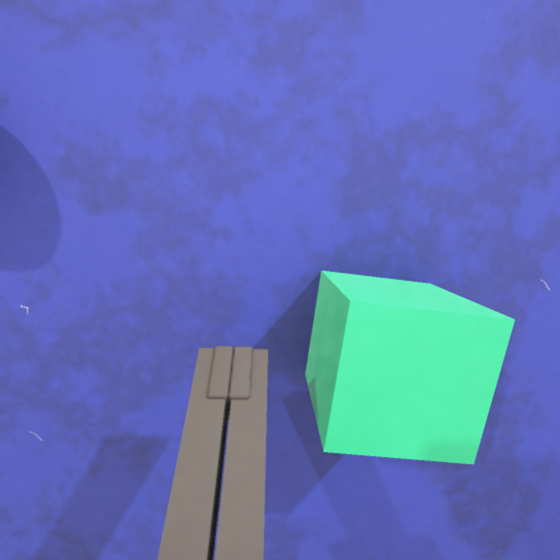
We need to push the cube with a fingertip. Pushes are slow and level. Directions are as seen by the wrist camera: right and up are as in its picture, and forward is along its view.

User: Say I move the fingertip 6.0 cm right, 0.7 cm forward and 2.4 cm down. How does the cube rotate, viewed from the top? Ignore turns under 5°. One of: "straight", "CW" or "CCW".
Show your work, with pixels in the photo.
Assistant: The push goes from (234, 359) to (390, 416).
In the photo, it goes mostly right.
The center of mass is at (386, 353). Projected to the push's height, it's at (404, 374).
The push's line passes below the center of mass.
Pushing right, below the center of mass, turns it counterclockwise.
Answer: CCW

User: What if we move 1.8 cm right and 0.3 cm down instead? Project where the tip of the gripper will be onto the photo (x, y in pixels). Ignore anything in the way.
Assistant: (283, 368)

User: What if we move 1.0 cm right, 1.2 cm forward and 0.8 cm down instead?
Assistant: (263, 370)
